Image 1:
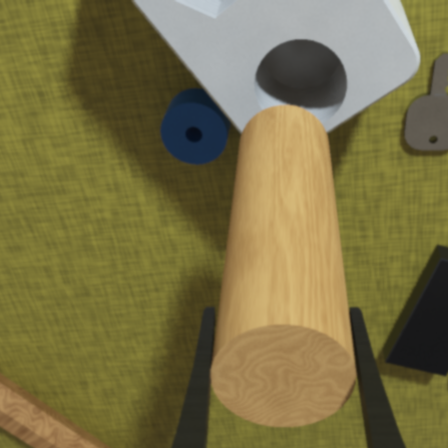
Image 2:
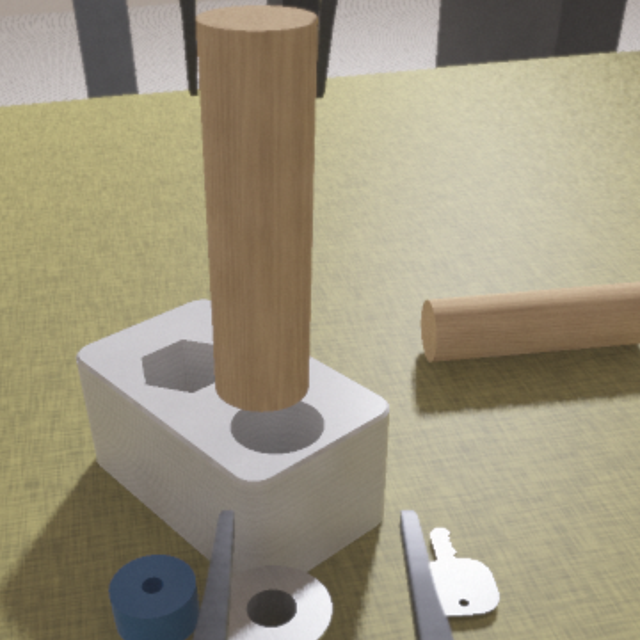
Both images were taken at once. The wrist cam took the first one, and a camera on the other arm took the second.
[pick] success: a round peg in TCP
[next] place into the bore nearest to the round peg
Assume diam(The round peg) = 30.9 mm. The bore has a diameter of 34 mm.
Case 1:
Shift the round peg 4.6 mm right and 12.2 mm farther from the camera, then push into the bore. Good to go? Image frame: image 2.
Yes. It's already straight, so go ahead.
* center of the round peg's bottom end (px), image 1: [284, 147]
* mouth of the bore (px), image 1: [300, 85]
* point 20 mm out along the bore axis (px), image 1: [299, 108]
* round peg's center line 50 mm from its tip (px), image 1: [283, 225]
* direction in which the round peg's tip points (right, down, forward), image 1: [0.03, -0.60, 0.80]
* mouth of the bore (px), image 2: [277, 424]
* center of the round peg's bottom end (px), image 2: [262, 385]
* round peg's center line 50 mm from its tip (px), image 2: [260, 241]
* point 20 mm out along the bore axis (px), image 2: [275, 377]
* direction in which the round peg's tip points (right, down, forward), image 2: [0.00, 0.79, 0.61]
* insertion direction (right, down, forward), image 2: [0.03, 0.78, 0.63]
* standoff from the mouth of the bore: 25.2 mm
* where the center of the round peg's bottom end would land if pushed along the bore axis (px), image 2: [265, 446]
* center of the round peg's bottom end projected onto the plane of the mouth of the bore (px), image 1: [286, 116]
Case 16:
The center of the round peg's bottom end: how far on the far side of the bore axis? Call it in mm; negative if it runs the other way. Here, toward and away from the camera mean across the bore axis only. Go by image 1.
+12.2
